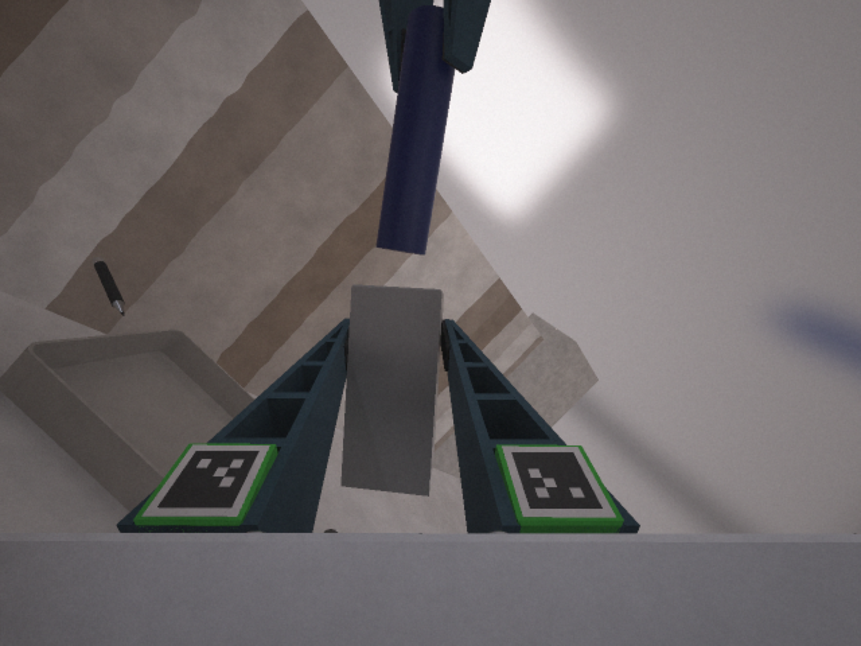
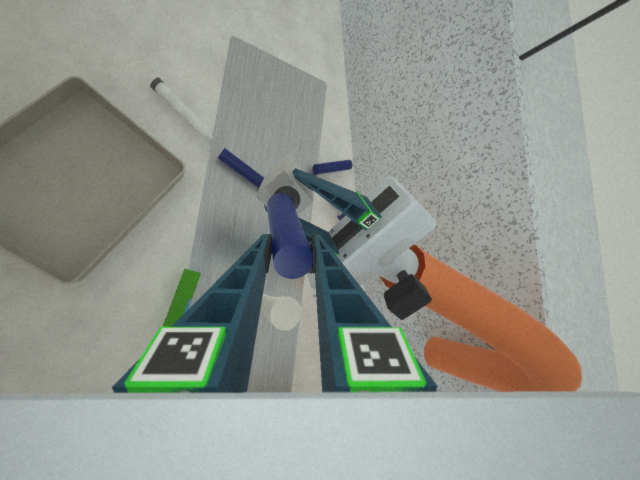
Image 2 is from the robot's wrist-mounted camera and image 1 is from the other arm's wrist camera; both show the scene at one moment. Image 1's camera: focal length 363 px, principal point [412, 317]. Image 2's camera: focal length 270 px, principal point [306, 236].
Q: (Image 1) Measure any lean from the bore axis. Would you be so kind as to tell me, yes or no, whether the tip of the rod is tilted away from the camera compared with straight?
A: Yes

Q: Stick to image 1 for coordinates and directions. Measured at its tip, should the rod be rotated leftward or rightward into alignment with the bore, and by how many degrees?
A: Rightward, 5°

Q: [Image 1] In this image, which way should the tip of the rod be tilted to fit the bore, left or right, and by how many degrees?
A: Right, 5 degrees

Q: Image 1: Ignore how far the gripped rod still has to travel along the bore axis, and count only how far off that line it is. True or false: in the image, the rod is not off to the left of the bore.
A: False

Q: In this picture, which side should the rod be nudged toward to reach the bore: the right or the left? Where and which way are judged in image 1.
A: It should be nudged toward the right.

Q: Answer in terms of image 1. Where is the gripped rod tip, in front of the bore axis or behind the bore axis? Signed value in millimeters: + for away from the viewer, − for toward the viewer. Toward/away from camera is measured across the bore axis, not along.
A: 3

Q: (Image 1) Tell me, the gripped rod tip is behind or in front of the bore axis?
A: Behind
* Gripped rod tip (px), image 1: [400, 251]
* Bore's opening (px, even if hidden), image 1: [405, 289]
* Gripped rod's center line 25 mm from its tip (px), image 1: [410, 188]
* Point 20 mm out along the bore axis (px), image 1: [408, 239]
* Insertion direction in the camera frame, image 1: [-0.06, 1.00, 0.04]
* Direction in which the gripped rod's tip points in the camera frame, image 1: [-0.16, 0.98, 0.15]
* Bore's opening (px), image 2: [286, 199]
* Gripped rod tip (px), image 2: [280, 205]
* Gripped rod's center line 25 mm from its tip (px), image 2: [283, 217]
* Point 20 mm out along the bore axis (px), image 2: [285, 207]
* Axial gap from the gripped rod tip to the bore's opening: 16 mm
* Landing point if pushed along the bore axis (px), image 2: [281, 199]
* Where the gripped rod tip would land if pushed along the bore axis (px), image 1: [398, 288]
